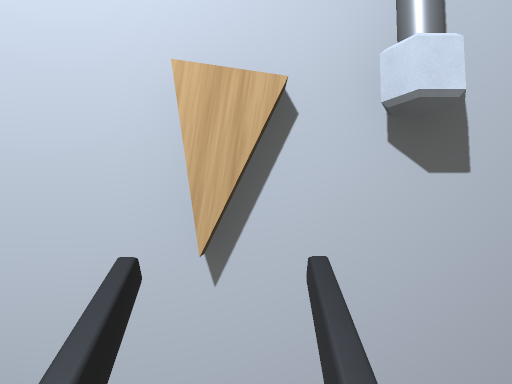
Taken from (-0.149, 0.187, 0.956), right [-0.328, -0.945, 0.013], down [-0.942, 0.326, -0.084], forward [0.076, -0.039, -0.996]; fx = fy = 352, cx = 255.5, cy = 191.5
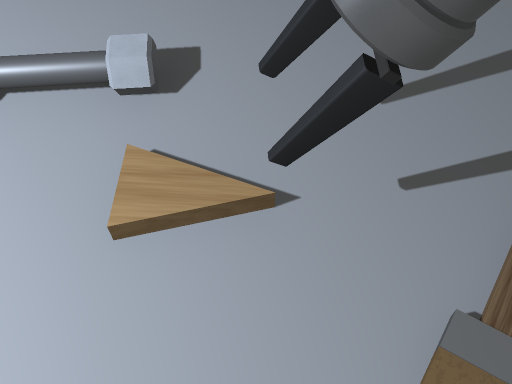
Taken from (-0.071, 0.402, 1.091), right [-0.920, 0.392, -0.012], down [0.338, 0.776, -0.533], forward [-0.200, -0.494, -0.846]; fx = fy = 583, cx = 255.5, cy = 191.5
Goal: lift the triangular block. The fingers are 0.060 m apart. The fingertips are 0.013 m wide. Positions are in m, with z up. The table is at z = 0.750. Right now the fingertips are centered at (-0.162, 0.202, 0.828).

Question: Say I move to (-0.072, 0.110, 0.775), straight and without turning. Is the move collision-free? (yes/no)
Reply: no

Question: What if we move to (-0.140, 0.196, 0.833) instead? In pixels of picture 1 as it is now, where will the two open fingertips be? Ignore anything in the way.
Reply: (131, 204) and (301, 204)

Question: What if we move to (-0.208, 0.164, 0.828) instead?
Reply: (282, 356) and (450, 355)

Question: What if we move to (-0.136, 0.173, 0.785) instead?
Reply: (207, 186) and (329, 186)

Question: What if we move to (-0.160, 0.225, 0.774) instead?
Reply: (129, 266) and (247, 265)

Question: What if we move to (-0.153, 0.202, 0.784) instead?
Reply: (161, 239) and (285, 238)

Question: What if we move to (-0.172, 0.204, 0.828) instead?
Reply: (143, 298) and (311, 296)
